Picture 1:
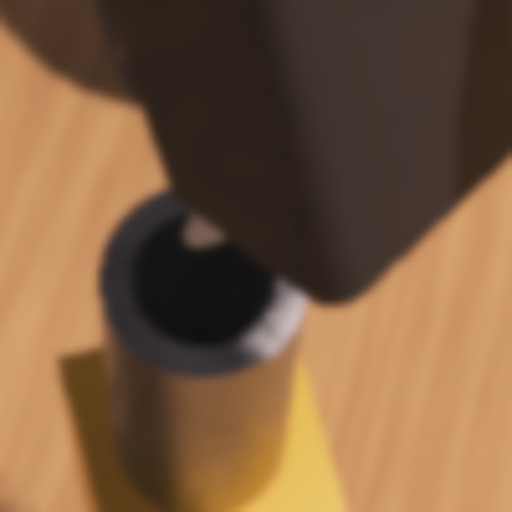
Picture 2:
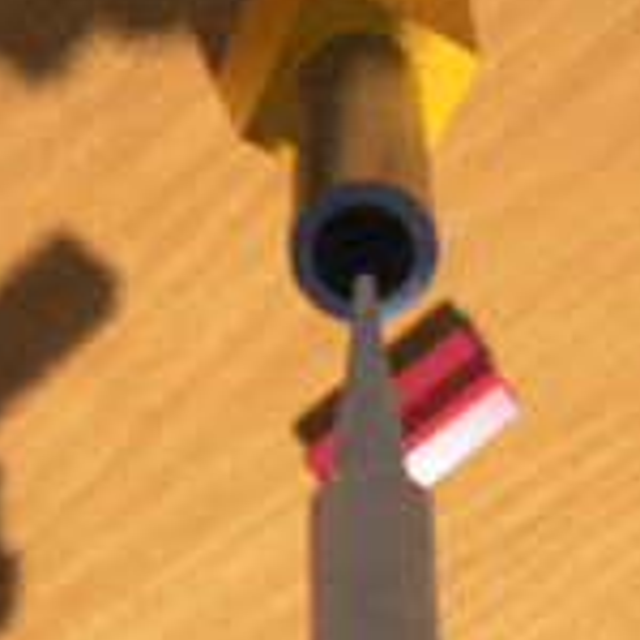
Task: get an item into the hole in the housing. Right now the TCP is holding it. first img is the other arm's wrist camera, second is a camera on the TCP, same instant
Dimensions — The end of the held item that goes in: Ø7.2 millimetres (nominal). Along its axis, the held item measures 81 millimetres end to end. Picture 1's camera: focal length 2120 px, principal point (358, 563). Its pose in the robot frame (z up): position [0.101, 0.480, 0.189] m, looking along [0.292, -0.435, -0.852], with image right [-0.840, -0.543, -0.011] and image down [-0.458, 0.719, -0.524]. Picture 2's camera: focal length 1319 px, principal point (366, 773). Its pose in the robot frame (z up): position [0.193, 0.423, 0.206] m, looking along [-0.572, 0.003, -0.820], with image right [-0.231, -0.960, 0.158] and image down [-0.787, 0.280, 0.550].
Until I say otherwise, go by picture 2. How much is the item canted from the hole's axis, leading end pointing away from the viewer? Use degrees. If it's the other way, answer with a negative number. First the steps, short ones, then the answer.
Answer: If it were straight, the item would be seen about 29° from end-on
It's seen about 46° from end-on
Its back end leans 46 - 29 = 17° away from the viewer, so its leading end points toward the viewer
So: -17
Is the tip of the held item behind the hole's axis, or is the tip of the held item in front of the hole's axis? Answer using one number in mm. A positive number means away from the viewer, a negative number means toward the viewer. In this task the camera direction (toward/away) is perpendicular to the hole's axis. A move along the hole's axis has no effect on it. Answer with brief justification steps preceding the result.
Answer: Picture 2: leading end at (364, 280), hole at (363, 255)
Picture 1: leading end at (195, 235), hole at (203, 279)
Let g be the gap along the axis, d the offset away from picture 2's camera, and s the offset to the right in picture 2
s ≈ 0.0 mm
In picture 2 it looks 2.1 mm out along the axis: 0.47 g + 0.88 d = 2.1
In picture 1 it looks 2.8 mm out along the axis: 0.38 g - 0.64 d + 0.66 s = 2.8
Solving: g = 6.0 mm, d = -0.8 mm
So: -0.8
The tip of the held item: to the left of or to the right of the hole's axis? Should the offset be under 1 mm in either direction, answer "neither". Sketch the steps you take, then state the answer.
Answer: Leading end at (364, 280), hole at (363, 255)
Gap along the axis ≈ 6.0 mm
Pushed straight in, it lands at (363, 247)
Its miss has a component of 0.3 px to the right
Scale that way ≈ 10.68 px/mm
Offset = 0.3 / 10.68 = 0.0 mm
So: neither
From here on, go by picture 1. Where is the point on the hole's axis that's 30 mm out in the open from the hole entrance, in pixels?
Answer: (205, 63)
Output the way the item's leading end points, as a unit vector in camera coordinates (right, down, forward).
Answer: [-0.28, 0.04, 0.96]
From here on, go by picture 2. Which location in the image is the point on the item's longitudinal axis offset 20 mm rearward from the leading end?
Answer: (369, 463)
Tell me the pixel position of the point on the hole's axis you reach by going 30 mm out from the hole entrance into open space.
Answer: (370, 447)
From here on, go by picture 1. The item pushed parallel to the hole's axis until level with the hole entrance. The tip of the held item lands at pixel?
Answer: (195, 271)
